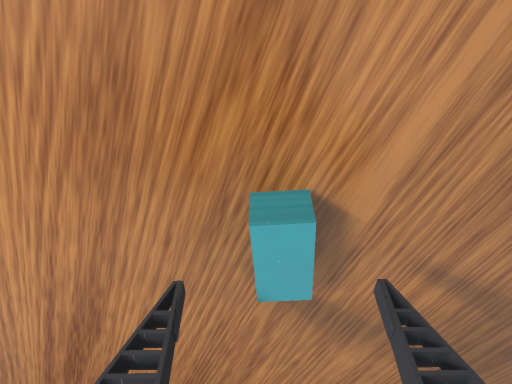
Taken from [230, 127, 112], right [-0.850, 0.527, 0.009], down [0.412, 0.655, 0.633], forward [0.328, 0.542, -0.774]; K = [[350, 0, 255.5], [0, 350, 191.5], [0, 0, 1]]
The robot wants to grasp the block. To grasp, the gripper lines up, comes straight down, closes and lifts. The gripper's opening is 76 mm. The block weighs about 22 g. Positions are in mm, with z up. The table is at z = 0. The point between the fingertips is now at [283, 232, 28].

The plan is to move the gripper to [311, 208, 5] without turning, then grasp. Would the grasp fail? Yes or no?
Yes

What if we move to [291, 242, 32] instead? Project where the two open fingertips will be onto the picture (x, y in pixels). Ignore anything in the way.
[182, 314] and [367, 312]
